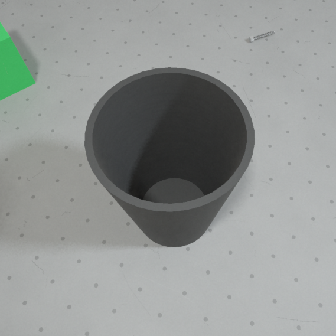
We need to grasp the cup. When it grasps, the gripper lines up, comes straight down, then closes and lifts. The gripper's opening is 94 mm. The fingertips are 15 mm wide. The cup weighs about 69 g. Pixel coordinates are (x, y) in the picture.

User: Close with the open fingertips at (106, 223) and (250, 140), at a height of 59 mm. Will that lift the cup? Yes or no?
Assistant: Yes
